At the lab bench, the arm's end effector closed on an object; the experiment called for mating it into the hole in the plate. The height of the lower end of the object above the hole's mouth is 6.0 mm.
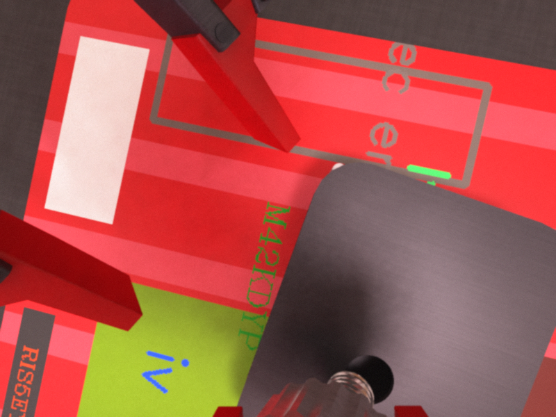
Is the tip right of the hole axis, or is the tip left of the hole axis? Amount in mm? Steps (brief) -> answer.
Tip at [350, 394], hole at [368, 379]
Gap along the axis ≈ 6.0 mm
Pushed straight in, it lands at [347, 384]
Its miss has a component of 21.3 px left
Scale that way ≈ 2.89 px/mm
Offset = 21.3 / 2.89 = 7.4 mm
Final answer: left, 7.4 mm
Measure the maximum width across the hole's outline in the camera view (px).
51 px
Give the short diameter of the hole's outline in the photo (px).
48 px
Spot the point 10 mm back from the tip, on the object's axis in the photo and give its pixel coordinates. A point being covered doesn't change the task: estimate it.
[344, 411]
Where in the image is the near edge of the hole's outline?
[361, 355]
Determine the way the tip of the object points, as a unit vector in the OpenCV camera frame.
[0.38, 0.00, 0.92]
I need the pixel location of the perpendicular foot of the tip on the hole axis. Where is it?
[372, 389]
